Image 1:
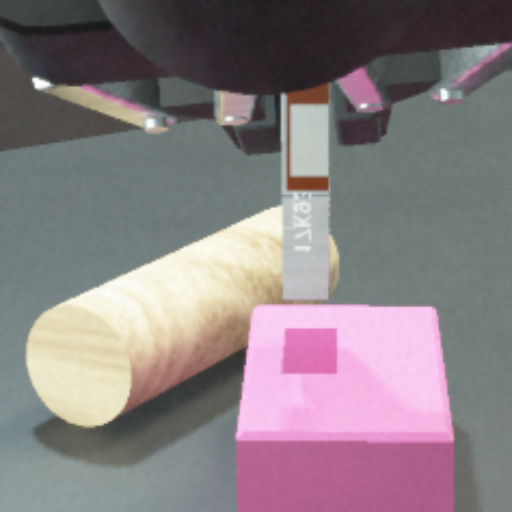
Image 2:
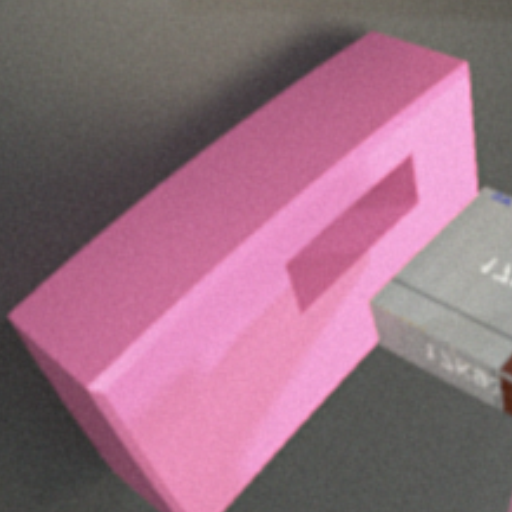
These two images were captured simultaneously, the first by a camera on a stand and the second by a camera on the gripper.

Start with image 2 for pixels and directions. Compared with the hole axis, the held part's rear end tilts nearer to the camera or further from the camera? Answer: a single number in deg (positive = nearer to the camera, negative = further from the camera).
0
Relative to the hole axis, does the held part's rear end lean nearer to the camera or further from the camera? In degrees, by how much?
0°
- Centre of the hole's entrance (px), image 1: (310, 350)
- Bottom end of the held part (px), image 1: (306, 280)
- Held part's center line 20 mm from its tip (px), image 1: (306, 185)
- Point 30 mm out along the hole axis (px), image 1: (309, 209)
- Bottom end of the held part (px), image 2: (430, 261)
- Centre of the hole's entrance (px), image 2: (357, 230)
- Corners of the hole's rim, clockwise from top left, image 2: (284, 264), (412, 151), (419, 202), (301, 315)
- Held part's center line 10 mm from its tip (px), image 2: (484, 287)
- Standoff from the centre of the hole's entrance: 14.8 mm
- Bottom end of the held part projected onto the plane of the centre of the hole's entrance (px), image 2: (358, 226)
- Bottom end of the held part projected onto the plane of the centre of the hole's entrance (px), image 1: (307, 349)
